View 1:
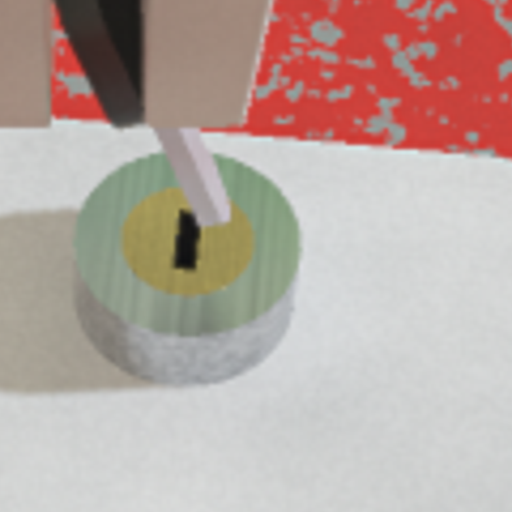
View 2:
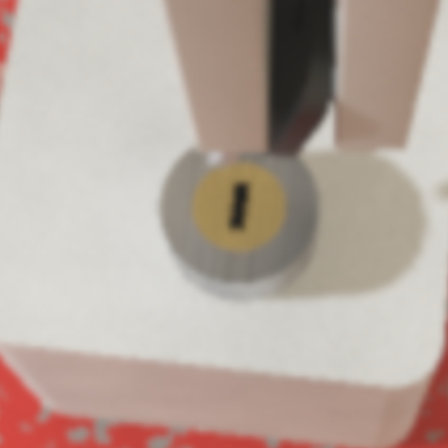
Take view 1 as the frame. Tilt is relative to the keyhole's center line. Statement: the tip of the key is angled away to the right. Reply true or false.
true
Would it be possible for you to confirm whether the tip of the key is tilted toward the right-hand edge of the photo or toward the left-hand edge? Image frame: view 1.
It is tilted toward the right-hand edge.
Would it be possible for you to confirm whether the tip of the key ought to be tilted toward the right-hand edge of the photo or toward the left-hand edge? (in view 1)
It ought to be tilted toward the left-hand edge.
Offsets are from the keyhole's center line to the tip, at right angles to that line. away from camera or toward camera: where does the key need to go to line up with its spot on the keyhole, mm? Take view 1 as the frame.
away from camera, 3.0 mm
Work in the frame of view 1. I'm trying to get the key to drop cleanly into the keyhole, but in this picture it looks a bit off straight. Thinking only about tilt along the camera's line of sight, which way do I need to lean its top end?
Away from the camera
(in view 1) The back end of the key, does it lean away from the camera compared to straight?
No
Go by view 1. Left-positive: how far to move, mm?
2.7 mm
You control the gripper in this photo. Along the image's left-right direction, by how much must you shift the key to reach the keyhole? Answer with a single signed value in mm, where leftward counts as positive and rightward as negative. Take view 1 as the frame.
+2.7 mm
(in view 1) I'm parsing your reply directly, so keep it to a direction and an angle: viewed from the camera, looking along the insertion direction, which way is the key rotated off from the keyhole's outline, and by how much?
counterclockwise 6.8°
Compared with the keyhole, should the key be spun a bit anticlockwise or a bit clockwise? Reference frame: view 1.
clockwise
